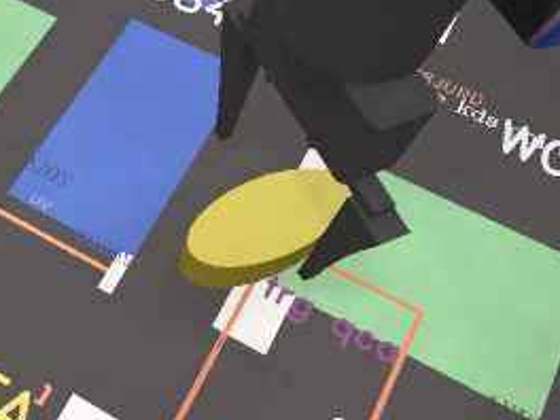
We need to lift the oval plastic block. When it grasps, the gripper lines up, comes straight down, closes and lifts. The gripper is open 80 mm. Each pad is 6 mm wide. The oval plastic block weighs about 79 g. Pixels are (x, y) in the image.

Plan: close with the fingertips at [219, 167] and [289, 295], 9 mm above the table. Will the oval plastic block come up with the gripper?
Yes
